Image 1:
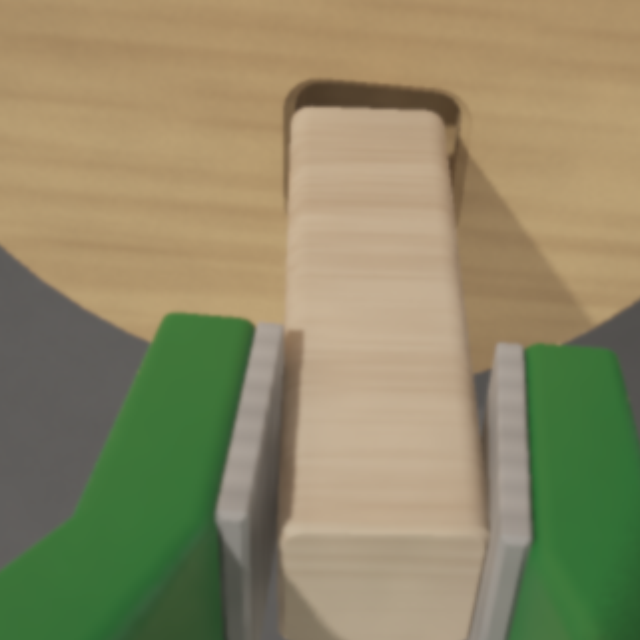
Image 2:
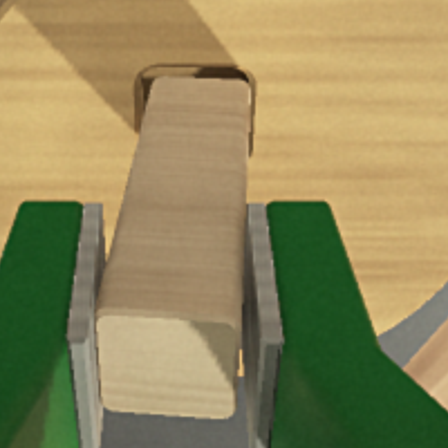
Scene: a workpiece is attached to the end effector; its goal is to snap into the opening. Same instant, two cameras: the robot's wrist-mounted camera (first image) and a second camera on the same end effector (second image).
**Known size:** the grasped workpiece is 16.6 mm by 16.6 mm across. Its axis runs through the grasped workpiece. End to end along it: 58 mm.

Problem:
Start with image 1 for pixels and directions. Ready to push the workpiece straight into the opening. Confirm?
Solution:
Not yet. Swing the workpiece's rear end 5° left, pivoting on its tip. Shift the workpiece 0.0010 m right. Then slide it straight in.
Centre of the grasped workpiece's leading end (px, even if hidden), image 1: (365, 171)
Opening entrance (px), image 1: (374, 166)
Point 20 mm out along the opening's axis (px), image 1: (361, 279)
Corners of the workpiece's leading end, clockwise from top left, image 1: (296, 108), (439, 113), (427, 229), (296, 225)
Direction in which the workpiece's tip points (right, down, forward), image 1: [-0.03, -0.76, 0.65]
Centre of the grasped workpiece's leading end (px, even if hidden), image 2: (200, 120)
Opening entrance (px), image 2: (194, 118)
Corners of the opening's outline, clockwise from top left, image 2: (140, 70), (250, 70), (245, 163), (142, 163)
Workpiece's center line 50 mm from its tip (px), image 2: (172, 321)
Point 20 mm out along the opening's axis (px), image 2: (197, 183)
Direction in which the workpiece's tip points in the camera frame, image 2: [0.09, -0.54, 0.83]
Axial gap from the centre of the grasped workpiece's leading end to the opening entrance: 0.0009 m
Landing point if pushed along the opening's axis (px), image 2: (200, 117)
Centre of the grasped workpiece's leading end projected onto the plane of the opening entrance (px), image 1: (365, 167)
